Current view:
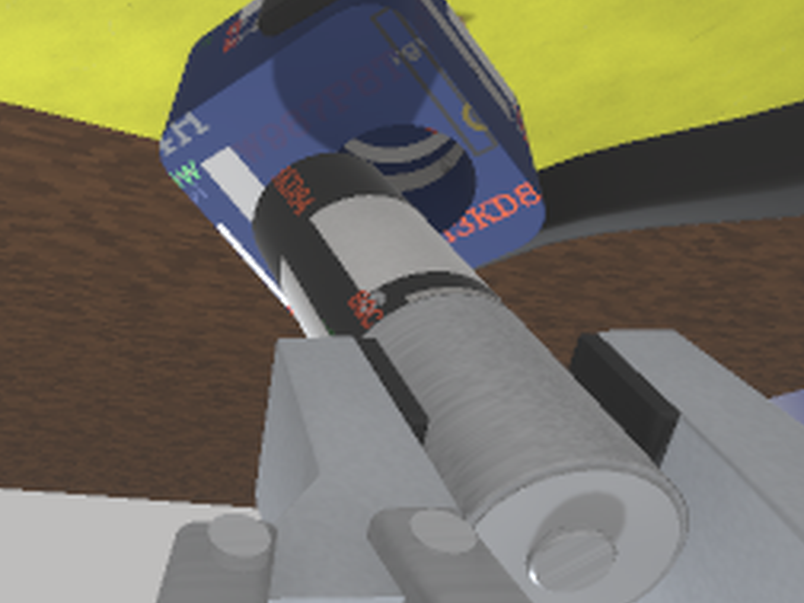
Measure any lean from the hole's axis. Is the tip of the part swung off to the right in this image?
No.
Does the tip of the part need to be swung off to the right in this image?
Yes.
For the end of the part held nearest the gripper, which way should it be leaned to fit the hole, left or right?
left
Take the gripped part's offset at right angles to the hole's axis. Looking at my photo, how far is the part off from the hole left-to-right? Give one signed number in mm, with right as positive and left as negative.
-10.9 mm
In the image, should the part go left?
No
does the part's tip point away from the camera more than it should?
yes
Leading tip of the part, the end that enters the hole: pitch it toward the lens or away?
Toward the lens
